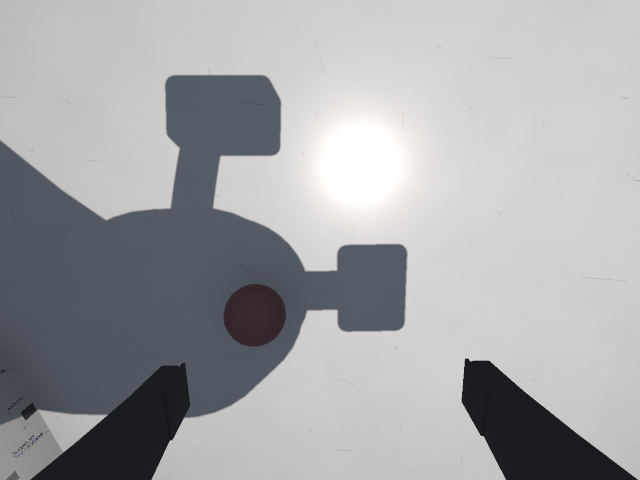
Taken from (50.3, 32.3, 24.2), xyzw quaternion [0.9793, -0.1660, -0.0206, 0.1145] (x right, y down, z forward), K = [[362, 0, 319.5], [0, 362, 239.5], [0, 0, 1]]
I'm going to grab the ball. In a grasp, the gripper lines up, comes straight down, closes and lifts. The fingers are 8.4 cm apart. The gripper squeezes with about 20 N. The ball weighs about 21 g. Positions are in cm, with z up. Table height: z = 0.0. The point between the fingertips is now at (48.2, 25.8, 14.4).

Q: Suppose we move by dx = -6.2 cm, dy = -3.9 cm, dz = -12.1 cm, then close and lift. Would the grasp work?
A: No
